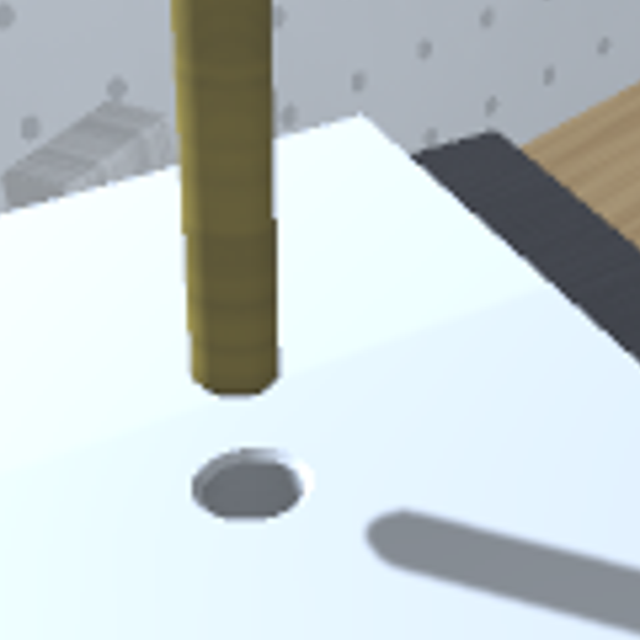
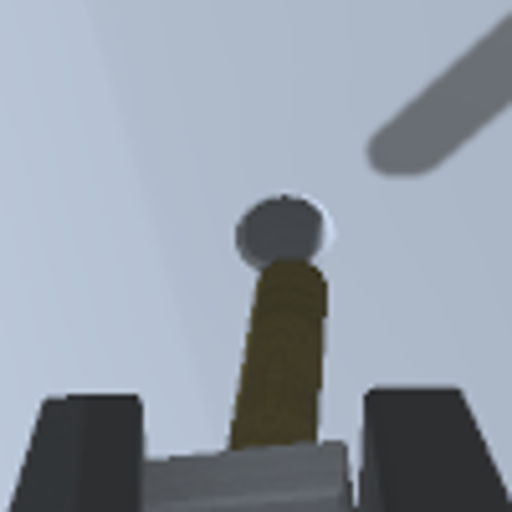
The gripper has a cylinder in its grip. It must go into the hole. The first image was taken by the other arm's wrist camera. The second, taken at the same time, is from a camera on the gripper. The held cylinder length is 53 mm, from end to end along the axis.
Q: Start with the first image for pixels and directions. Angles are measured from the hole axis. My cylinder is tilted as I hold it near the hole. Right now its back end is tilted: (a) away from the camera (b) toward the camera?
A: a

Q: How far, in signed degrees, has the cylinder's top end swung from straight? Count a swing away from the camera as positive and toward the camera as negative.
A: +8°

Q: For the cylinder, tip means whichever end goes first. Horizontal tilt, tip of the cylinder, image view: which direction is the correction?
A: Right
